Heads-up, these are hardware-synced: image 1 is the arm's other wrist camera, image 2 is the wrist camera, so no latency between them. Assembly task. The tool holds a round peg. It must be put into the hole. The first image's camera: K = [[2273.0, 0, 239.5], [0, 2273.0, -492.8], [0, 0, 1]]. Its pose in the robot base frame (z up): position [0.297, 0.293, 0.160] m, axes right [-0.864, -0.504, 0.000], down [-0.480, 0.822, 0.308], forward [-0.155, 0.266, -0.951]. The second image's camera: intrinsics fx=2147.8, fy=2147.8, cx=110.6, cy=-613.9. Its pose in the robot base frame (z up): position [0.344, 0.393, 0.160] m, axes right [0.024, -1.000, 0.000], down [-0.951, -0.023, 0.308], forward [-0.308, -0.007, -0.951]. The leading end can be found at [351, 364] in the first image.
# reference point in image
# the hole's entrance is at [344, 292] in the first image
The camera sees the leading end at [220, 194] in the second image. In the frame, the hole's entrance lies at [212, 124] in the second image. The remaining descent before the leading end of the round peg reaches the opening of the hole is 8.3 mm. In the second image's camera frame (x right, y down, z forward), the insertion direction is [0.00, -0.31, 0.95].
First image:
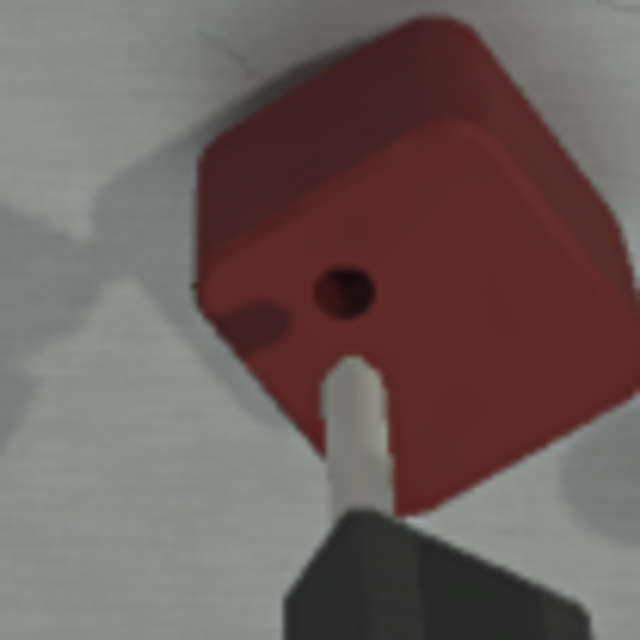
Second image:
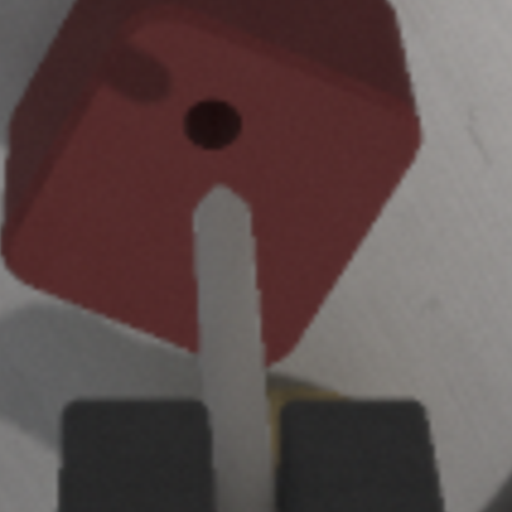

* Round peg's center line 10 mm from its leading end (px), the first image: [358, 463]
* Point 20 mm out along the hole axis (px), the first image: [357, 483]
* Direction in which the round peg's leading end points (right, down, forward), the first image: [0.00, -0.31, 0.95]
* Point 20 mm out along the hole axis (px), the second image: [225, 304]
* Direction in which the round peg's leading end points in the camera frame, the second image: [0.00, -0.31, 0.95]
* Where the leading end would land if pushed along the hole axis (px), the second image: [215, 124]
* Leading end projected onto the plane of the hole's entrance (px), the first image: [346, 290]

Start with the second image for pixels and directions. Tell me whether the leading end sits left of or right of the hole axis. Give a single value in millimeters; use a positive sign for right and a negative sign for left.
0.2

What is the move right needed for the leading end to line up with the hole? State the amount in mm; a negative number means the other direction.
-0.2
